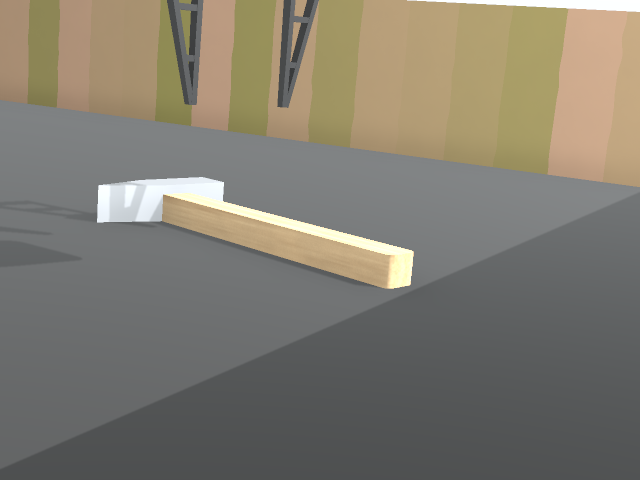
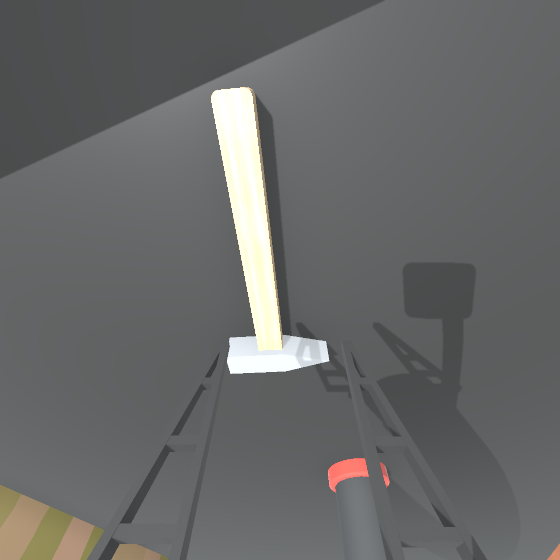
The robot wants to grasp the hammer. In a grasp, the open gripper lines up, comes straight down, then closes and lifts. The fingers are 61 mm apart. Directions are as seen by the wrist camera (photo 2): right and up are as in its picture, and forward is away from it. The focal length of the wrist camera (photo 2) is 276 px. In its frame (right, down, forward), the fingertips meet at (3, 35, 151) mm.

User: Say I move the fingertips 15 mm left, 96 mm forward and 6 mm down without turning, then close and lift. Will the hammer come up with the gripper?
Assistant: Yes

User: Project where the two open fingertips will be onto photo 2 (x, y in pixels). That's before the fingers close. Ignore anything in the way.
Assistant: (232, 325) and (300, 325)
